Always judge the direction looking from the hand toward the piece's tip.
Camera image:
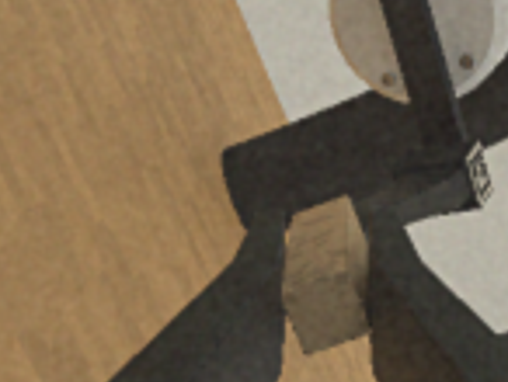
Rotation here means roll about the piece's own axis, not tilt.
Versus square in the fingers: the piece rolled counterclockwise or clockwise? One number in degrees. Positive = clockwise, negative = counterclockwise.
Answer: -21.4
